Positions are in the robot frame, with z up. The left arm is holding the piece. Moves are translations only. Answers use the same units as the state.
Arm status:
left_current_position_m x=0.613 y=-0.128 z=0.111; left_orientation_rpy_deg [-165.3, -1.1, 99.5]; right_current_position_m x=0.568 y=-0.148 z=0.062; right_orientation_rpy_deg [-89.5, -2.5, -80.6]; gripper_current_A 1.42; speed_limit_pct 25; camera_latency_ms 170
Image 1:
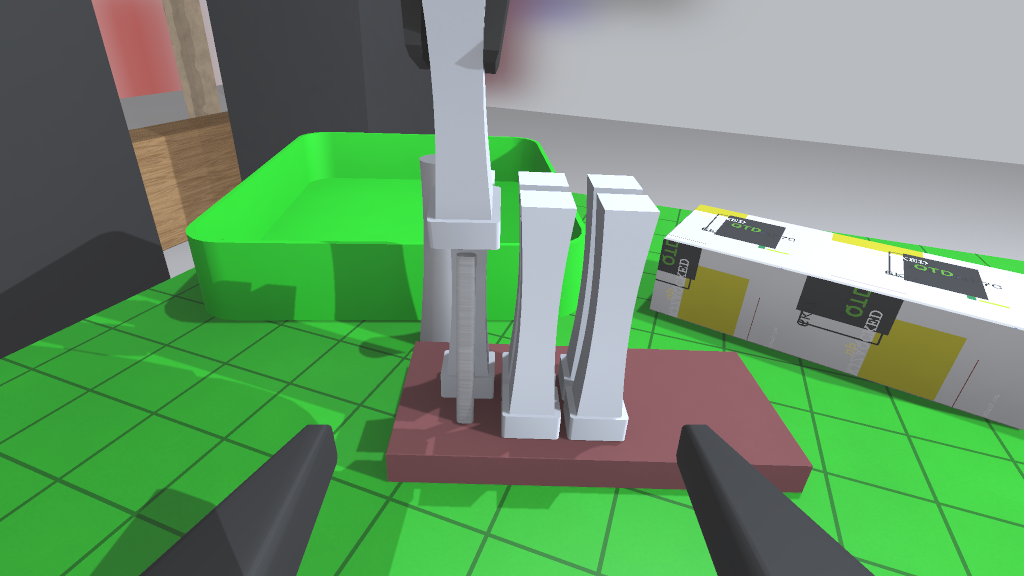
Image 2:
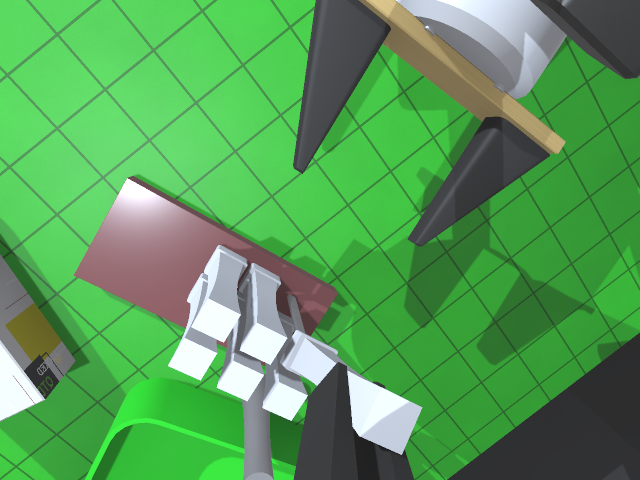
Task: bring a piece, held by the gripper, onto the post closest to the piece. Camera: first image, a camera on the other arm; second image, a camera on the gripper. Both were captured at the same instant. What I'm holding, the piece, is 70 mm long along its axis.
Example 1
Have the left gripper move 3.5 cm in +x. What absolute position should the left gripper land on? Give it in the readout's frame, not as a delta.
x=0.648 y=-0.128 z=0.111

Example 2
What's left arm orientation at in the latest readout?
[-165.3, -1.1, 99.5]

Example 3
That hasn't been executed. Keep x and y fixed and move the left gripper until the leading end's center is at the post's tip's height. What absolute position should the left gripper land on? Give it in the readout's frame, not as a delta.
x=0.613 y=-0.128 z=0.105
